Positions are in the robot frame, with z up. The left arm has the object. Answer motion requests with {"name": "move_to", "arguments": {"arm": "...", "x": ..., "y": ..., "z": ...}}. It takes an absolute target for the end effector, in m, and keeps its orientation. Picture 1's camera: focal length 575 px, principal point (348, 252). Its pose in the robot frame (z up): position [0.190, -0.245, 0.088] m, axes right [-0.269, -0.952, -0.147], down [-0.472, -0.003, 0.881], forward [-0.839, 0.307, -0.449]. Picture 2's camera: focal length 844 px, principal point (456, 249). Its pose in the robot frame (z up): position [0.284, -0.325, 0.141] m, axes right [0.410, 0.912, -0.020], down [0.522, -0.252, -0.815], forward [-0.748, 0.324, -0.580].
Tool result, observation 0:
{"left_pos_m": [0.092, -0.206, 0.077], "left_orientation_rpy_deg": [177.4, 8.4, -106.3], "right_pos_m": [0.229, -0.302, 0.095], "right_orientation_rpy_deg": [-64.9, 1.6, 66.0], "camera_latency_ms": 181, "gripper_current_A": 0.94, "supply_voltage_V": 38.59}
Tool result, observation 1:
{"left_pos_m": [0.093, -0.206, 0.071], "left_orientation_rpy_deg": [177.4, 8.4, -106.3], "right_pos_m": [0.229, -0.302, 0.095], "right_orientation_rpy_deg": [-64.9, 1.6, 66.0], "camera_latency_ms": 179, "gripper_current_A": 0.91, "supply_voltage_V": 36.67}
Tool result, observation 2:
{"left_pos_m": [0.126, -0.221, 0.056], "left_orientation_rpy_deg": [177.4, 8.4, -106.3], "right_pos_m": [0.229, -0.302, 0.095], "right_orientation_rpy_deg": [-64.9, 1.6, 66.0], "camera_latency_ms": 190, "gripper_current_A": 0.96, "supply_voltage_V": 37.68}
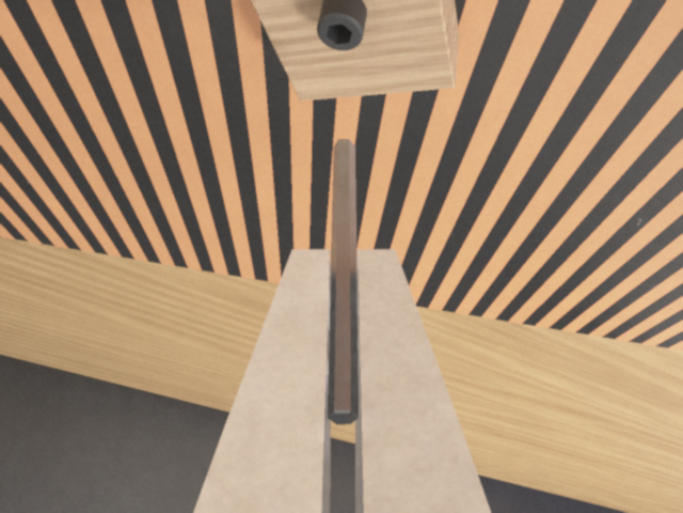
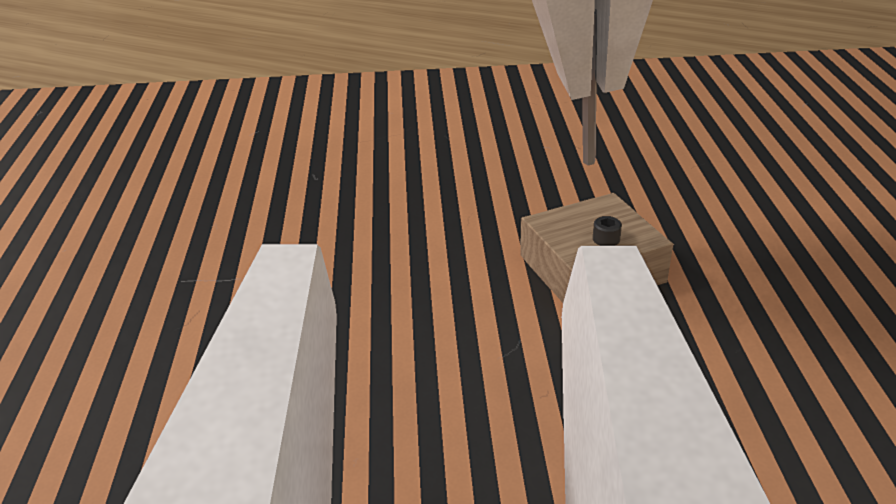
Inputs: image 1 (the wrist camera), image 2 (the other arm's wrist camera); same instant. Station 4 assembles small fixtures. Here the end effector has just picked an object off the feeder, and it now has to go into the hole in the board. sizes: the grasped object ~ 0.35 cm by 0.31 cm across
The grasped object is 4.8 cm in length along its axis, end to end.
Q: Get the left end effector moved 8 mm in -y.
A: {"name": "move_to", "arguments": {"arm": "left", "x": 0.126, "y": -0.229, "z": 0.056}}

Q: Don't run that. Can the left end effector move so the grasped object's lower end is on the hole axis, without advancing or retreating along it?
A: {"name": "move_to", "arguments": {"arm": "left", "x": 0.138, "y": -0.222, "z": 0.056}}
